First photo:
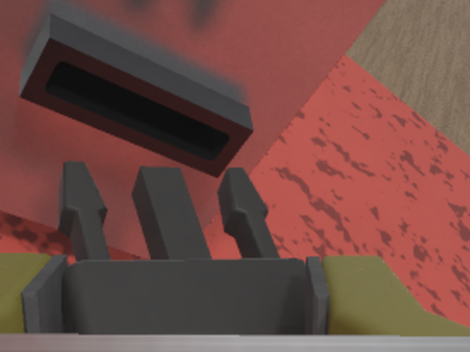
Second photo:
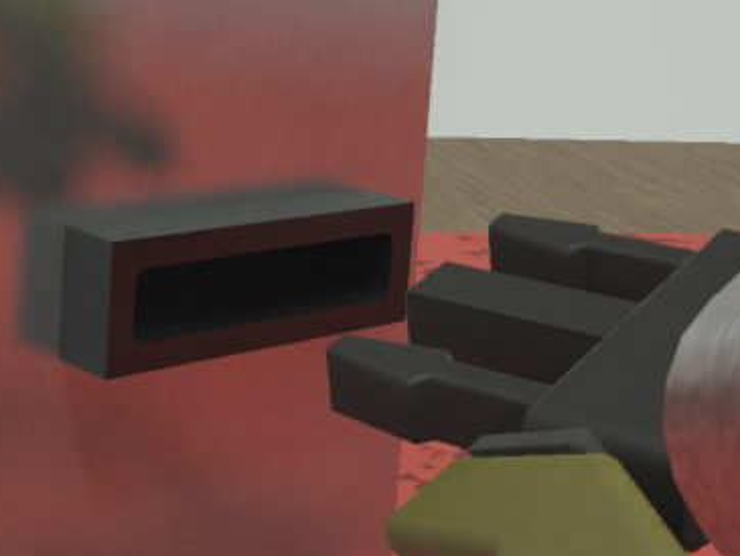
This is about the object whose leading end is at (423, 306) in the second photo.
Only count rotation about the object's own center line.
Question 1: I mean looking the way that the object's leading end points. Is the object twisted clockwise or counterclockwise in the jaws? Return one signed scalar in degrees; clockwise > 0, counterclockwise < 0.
20
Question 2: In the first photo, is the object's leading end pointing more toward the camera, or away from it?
away
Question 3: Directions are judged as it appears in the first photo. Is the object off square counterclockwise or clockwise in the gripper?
clockwise
